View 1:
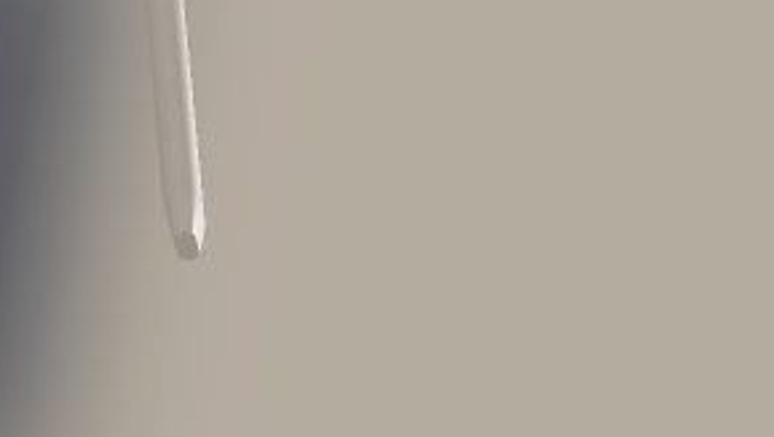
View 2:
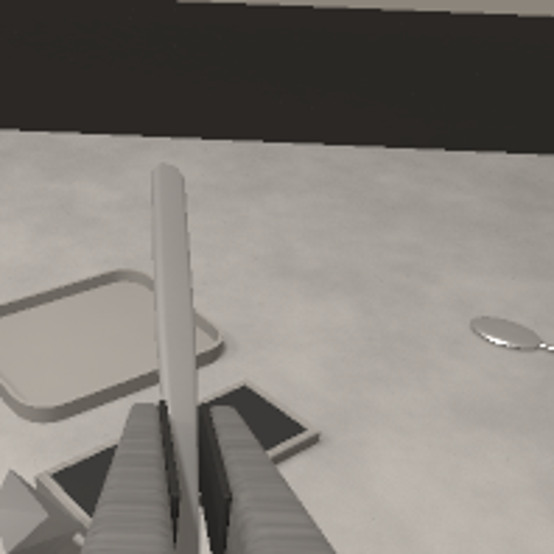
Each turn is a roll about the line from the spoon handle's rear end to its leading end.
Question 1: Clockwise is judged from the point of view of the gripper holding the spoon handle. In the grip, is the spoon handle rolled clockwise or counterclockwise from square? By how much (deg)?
clockwise, 17 deg
